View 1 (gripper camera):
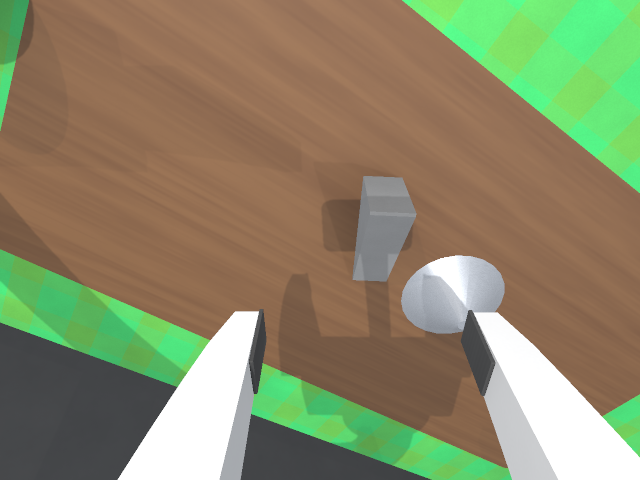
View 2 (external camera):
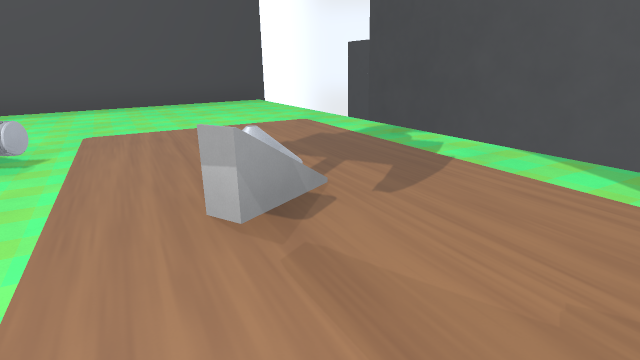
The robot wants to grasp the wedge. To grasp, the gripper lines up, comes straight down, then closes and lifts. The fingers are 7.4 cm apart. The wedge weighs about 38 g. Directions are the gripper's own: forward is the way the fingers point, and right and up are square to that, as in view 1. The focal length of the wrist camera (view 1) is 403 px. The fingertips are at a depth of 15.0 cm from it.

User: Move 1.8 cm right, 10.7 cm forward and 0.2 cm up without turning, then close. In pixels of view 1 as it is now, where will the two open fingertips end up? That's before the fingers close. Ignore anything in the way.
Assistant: [318, 194] and [443, 194]

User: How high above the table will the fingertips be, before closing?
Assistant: 0.4 cm

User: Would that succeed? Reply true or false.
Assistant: true
